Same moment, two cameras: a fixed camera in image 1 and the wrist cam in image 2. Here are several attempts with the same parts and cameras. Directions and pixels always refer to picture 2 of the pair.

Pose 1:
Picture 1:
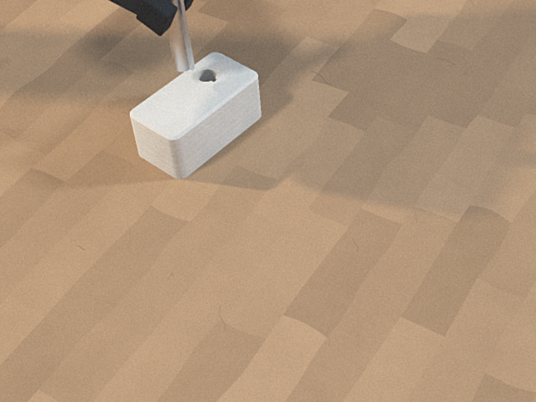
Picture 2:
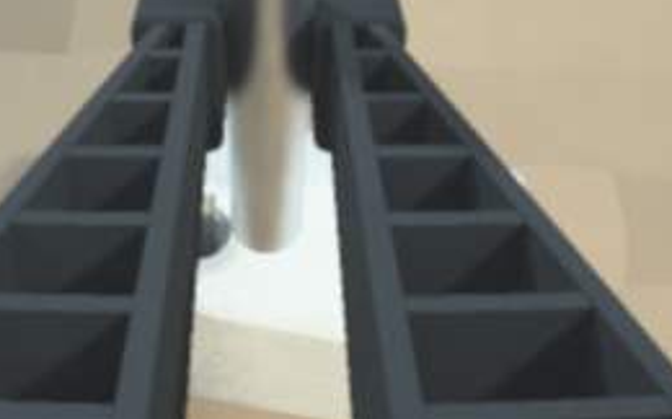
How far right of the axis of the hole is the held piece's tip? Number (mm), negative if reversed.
+9.8

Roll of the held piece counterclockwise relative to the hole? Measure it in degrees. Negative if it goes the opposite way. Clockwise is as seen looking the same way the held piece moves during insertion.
+12

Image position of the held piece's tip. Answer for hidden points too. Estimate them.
[266, 225]

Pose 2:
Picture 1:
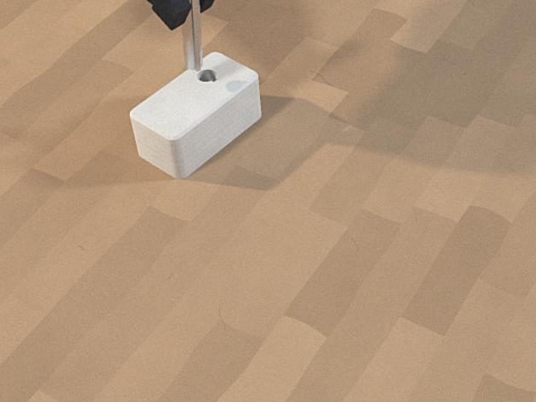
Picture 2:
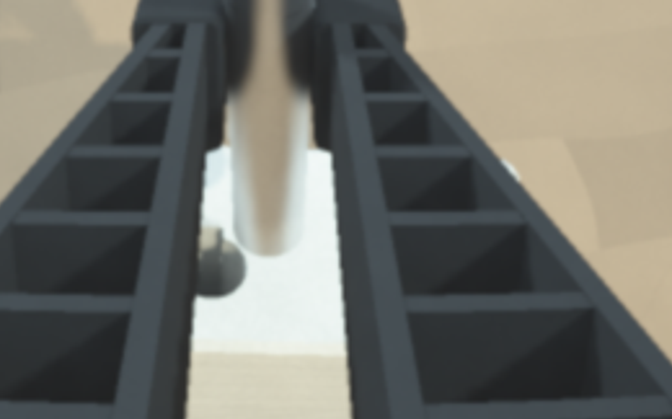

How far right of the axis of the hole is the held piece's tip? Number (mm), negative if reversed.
+7.4

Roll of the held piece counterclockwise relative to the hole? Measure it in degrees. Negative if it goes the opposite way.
-22

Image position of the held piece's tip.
[268, 229]
